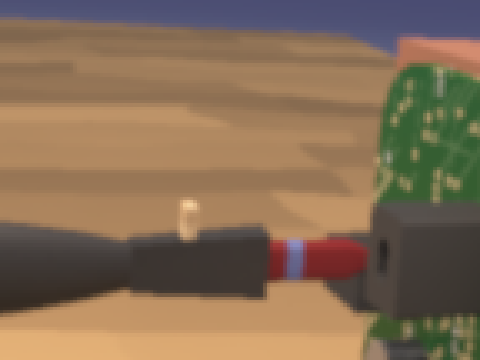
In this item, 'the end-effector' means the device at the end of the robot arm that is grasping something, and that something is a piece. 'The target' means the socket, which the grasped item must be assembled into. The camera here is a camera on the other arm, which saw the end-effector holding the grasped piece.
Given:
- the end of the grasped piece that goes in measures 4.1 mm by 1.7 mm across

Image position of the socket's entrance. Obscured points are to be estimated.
[382, 260]
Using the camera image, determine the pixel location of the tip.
[365, 258]
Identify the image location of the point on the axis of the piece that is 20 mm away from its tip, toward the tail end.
[156, 264]
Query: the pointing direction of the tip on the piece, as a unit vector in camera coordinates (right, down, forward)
[0.93, -0.03, 0.38]
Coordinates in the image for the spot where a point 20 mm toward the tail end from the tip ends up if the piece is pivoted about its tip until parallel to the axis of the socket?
[156, 265]
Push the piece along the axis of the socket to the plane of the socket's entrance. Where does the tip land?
[394, 257]
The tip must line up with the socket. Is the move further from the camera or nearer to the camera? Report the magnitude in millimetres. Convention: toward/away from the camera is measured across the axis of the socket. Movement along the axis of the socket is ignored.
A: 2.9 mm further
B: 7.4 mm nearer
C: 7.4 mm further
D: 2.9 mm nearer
A
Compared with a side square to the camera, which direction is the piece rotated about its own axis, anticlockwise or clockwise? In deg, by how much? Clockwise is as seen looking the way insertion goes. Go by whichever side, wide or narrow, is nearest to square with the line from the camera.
Hard to tell from this view: probably between 51° clockwise and 15° clockwise. I'd look again from closer, or from another side.
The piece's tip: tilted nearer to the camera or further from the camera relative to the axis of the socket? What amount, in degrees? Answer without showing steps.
0°
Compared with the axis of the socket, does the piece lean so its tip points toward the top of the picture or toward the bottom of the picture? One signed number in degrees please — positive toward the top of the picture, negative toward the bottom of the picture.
0
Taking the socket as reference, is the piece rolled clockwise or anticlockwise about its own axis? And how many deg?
Unclear from this view: somewhere between 26° clockwise and 10° anticlockwise. I'd look again from closer, or from another side.
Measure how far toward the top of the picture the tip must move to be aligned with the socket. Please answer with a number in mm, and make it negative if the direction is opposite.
-0.2
